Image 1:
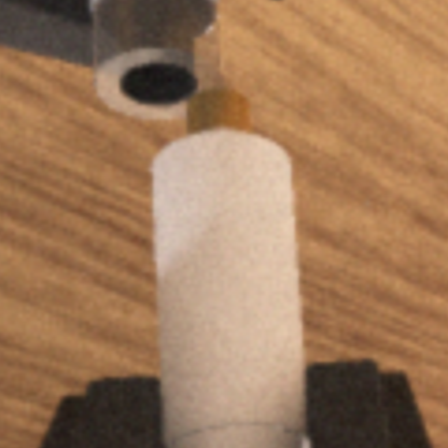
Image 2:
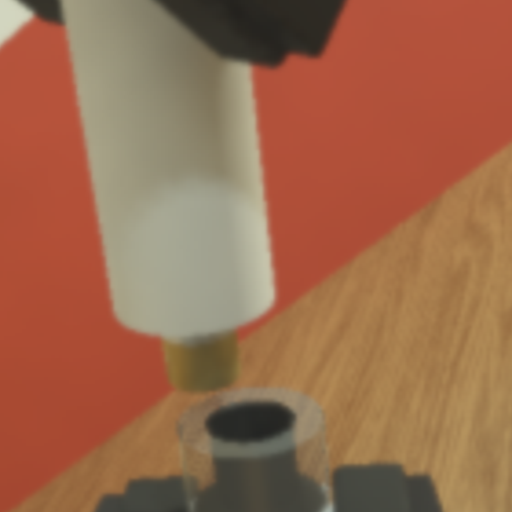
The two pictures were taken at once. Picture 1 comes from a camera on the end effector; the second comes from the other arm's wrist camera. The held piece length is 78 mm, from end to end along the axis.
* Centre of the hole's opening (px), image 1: [158, 85]
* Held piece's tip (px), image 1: [217, 105]
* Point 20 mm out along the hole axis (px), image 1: [165, 275]
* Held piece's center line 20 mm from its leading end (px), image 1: [228, 296]
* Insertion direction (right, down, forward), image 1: [-0.07, -0.95, 0.30]
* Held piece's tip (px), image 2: [205, 376]
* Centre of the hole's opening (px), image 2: [250, 421]
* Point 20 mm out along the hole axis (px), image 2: [222, 185]
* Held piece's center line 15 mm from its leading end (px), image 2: [181, 204]
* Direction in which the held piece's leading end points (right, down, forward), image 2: [0.04, 0.83, 0.56]
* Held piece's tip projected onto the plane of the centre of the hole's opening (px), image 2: [208, 400]
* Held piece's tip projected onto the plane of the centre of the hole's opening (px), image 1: [216, 84]

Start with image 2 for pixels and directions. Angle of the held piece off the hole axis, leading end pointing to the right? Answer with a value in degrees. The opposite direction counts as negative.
0

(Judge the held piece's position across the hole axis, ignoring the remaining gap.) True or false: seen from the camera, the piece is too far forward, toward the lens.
False
